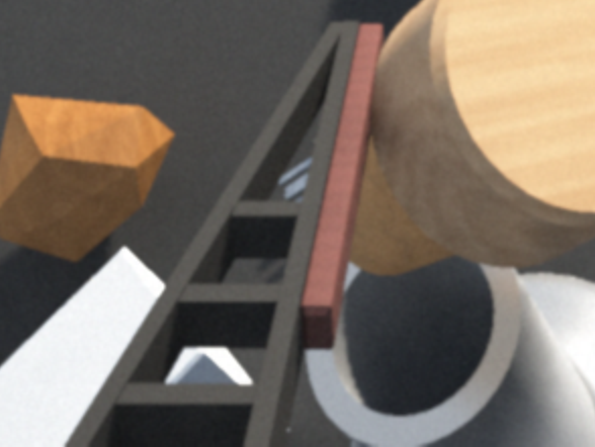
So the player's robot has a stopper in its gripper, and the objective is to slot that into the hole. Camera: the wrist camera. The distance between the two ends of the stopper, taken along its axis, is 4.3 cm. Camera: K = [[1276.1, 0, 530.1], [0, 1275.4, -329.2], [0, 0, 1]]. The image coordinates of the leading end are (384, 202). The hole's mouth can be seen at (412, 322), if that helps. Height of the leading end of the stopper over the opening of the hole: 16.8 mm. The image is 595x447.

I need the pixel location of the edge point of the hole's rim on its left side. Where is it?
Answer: (332, 331)

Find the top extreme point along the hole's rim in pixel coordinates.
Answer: (418, 238)

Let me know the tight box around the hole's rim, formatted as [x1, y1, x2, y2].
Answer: [332, 238, 494, 416]

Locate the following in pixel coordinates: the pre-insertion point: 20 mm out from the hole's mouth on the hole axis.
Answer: (355, 249)

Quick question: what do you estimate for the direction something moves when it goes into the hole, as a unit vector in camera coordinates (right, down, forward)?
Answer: [0.24, 0.72, 0.65]

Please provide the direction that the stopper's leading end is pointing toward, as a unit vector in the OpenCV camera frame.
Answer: [-0.46, 0.56, 0.69]

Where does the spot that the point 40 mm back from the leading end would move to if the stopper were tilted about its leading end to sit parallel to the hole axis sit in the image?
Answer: (245, 4)

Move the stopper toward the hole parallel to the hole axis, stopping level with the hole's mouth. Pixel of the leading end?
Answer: (428, 265)

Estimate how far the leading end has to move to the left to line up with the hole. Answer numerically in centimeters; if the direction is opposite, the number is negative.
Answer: +0.2

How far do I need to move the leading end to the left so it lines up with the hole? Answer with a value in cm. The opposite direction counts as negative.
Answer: +0.2

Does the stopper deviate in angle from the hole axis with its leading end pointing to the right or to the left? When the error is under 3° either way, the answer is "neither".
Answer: left

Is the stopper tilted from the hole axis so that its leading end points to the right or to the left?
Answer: left

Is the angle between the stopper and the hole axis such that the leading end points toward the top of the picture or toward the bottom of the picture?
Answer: up

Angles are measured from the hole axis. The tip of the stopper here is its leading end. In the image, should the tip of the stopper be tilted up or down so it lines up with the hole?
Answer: down

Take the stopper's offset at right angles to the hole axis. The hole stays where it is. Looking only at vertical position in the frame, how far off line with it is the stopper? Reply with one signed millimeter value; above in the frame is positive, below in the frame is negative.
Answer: +6 mm

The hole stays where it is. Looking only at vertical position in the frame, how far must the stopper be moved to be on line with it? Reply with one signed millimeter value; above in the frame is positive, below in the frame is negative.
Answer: -6 mm
